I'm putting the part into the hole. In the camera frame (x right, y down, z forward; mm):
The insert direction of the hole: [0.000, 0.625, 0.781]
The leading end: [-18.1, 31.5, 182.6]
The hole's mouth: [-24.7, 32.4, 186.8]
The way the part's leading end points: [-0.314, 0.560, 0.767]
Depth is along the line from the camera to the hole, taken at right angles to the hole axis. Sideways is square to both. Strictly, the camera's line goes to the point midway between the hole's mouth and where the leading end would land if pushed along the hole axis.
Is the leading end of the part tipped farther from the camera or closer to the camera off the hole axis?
Farther

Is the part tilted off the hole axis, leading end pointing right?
No

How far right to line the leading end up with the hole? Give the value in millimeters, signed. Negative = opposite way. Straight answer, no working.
-6.0

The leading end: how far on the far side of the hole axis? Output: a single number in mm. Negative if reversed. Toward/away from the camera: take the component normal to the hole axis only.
-3.4
